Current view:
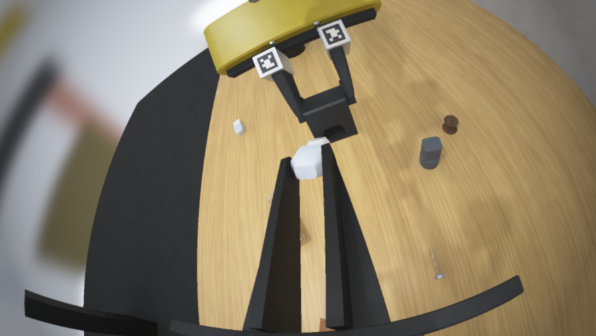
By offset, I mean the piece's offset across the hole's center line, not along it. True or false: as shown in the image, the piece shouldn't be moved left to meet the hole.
True

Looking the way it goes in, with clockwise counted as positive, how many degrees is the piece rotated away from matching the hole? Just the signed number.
+8

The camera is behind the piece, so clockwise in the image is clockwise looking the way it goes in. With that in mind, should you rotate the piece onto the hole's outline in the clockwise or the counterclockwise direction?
Rotate it in the counterclockwise direction.

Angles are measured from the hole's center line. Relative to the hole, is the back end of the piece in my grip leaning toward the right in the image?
No

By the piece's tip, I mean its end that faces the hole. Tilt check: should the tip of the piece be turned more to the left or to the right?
left

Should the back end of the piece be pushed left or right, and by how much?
Right, 12°

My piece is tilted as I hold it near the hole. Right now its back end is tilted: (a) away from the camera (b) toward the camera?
b

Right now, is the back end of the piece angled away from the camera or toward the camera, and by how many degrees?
Toward the camera, 13 degrees

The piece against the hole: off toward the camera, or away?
away

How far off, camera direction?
3 mm too far from the camera.
